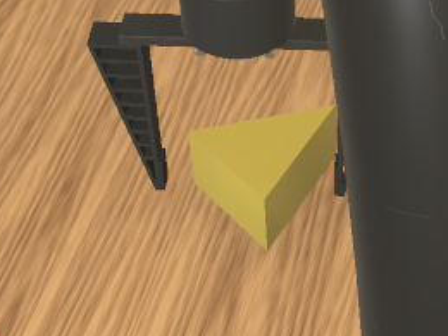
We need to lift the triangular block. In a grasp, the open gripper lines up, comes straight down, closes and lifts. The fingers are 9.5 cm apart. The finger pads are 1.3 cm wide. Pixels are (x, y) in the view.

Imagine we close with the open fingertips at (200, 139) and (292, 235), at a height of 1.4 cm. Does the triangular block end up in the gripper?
Yes.
